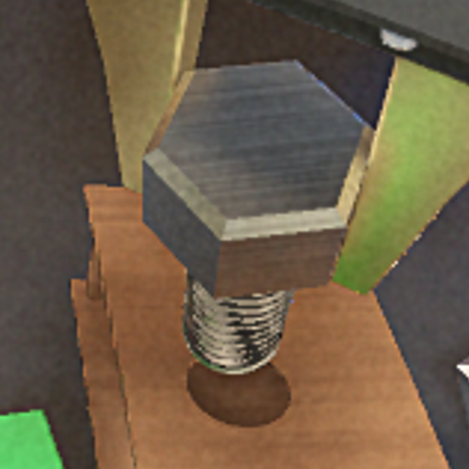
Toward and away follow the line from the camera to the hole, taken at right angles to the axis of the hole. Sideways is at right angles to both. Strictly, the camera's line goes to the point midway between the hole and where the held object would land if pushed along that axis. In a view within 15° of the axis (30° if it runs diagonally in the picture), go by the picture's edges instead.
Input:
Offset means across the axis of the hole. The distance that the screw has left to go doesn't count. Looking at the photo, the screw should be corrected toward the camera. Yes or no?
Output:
Yes
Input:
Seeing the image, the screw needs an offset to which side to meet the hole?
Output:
The right
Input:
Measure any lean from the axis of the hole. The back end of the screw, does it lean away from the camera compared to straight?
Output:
No
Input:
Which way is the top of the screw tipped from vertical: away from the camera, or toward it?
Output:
toward
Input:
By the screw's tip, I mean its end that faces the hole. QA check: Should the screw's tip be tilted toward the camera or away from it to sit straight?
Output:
The tip should be tilted 21° toward the camera.
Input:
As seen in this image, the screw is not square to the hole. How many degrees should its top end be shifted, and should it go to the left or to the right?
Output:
2 degrees, to the right
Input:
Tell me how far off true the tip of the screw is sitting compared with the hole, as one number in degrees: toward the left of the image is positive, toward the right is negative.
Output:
-2°
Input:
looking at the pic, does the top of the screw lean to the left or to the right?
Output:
left
